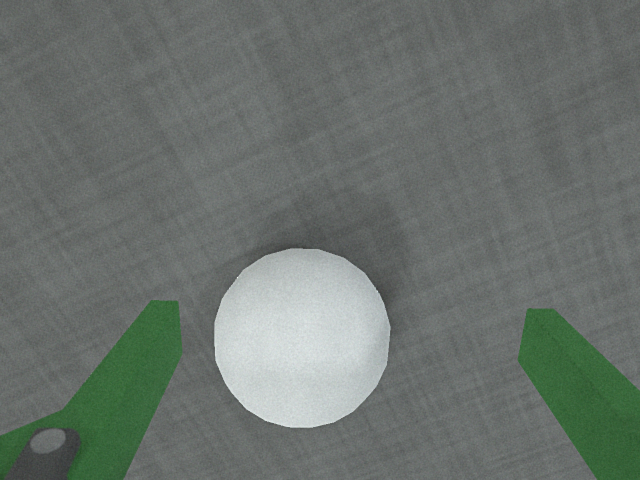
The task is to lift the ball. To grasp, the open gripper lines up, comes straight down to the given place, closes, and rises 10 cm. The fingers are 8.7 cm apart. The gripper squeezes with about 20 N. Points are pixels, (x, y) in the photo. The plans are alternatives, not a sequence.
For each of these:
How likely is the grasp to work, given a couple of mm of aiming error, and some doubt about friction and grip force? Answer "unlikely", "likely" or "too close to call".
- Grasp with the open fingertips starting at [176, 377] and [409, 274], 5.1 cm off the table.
unlikely
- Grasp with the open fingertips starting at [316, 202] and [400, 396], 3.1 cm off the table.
too close to call
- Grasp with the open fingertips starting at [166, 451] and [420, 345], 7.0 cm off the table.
unlikely
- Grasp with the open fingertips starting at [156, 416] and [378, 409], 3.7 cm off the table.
unlikely
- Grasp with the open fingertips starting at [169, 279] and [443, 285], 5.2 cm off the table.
unlikely
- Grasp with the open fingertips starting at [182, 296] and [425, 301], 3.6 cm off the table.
likely
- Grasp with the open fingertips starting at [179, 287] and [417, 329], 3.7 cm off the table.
likely
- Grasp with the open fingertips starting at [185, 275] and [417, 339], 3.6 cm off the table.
likely
